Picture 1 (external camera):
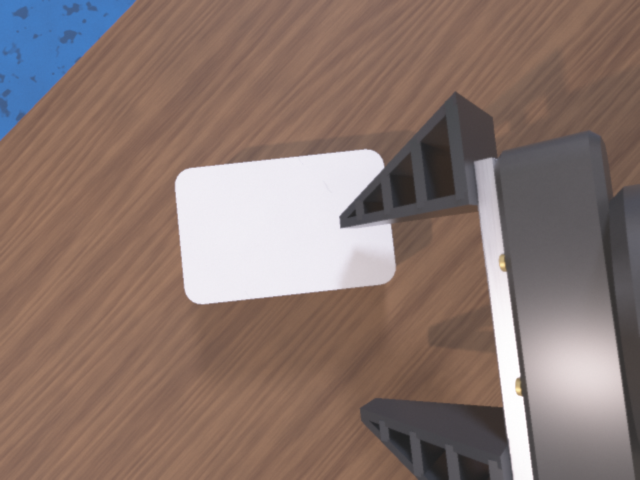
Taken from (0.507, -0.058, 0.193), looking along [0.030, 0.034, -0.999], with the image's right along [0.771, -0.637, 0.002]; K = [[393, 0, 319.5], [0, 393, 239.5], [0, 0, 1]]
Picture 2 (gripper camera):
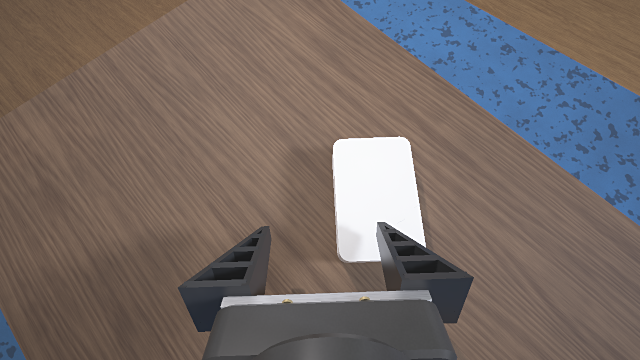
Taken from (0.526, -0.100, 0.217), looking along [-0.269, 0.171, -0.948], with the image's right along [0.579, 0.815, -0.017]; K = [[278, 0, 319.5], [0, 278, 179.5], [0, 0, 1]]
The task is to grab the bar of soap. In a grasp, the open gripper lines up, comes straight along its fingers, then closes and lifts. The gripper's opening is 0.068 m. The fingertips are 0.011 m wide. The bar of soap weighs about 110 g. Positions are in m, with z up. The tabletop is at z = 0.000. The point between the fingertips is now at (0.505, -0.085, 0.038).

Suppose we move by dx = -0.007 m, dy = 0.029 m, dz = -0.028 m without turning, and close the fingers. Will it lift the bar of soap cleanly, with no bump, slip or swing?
No

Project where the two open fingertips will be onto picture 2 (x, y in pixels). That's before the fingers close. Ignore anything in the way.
(304, 208) and (393, 205)
